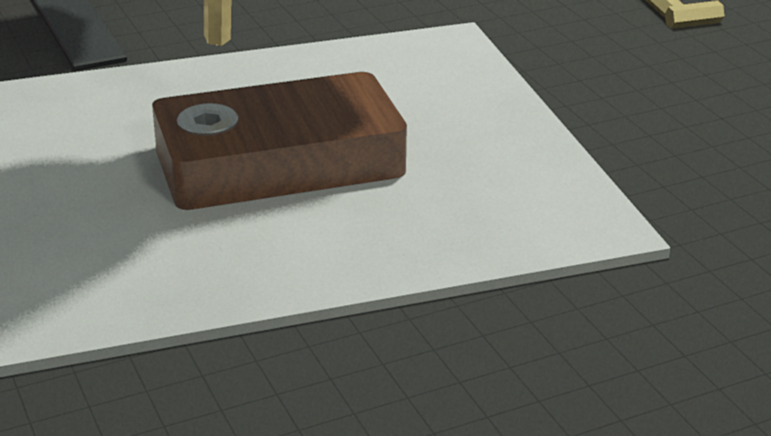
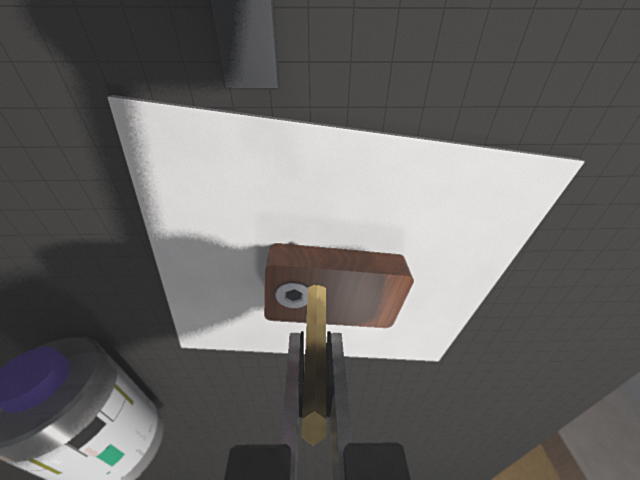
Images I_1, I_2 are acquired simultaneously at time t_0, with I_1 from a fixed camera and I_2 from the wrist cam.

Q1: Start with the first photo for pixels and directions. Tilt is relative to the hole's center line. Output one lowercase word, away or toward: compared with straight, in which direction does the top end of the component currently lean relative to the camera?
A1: toward

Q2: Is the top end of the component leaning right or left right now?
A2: Right

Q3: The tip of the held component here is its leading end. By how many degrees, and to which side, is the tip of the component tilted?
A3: 3° to the left

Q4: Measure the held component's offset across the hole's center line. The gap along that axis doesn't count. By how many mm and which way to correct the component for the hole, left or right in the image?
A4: 4.5 mm left

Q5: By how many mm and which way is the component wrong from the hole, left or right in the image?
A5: 4.5 mm right

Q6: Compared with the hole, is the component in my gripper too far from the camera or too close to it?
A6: It's too far from the camera.
